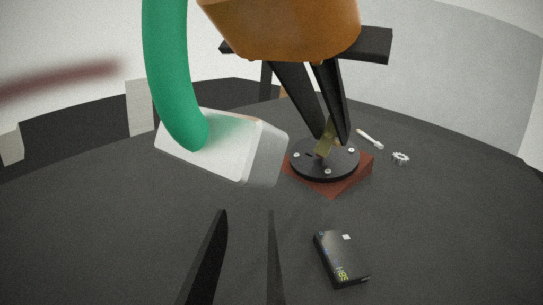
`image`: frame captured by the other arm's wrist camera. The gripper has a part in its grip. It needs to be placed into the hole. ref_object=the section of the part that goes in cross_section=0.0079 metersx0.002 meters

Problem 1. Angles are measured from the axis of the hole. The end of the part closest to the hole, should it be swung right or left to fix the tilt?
It should be swung right.
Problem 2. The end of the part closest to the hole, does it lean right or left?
It leans left.
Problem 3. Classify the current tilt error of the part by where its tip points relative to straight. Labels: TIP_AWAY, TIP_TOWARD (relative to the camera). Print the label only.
TIP_AWAY
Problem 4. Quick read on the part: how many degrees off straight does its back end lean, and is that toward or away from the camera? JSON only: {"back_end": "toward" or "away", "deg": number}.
{"back_end": "toward", "deg": 14}
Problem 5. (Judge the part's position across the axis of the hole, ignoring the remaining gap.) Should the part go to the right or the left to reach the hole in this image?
The left
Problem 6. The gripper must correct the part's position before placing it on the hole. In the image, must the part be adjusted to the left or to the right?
To the left
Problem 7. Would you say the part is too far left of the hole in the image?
No
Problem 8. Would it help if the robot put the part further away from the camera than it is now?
Yes
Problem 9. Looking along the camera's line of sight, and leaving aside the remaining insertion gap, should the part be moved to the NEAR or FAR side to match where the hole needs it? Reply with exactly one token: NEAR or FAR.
FAR
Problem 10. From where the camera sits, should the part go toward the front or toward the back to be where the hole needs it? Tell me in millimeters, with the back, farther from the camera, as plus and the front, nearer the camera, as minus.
+5 mm
